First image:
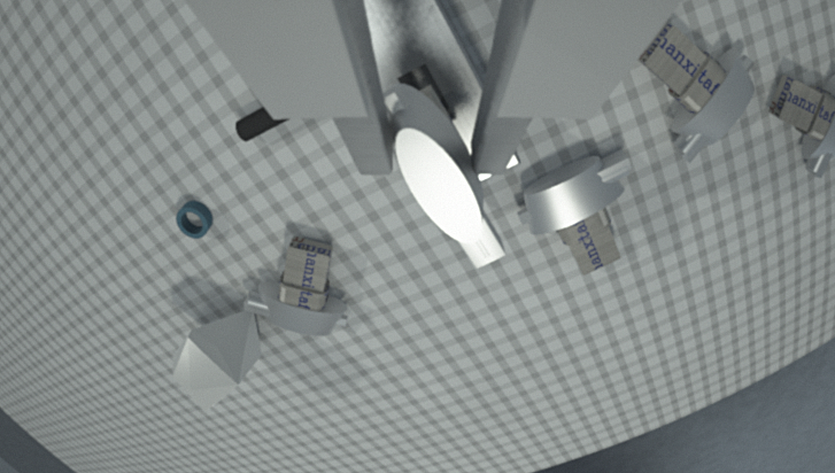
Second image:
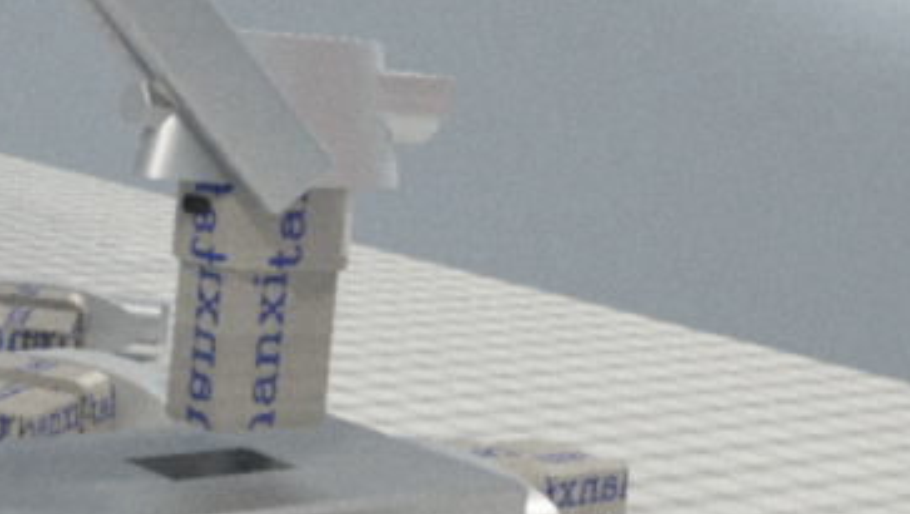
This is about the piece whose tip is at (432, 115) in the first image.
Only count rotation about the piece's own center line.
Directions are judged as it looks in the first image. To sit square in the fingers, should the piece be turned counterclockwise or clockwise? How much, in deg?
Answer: clockwise, 30°

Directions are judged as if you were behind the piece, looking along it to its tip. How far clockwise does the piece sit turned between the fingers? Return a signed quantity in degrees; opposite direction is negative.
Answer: -30

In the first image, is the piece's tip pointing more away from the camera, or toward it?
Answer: away
